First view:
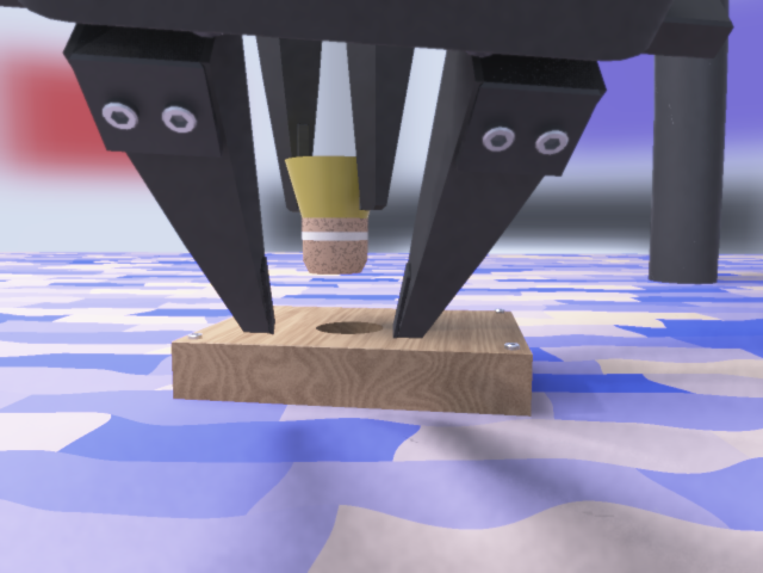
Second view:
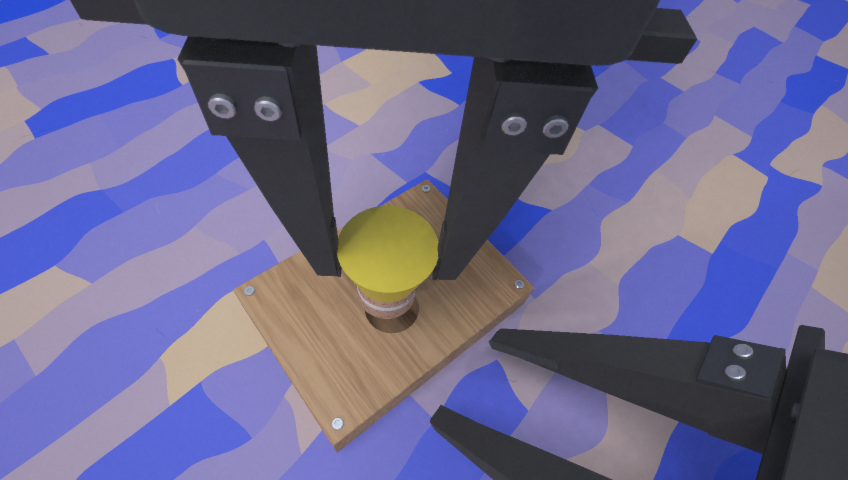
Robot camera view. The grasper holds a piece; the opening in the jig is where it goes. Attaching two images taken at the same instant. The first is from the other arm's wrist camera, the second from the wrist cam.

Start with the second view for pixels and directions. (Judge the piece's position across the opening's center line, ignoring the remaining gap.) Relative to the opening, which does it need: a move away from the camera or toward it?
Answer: away
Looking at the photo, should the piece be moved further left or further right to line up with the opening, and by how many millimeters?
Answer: Further right, 2.6 mm
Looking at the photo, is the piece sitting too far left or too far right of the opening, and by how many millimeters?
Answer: Too far left, 2.6 mm
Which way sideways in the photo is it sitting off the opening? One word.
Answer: left
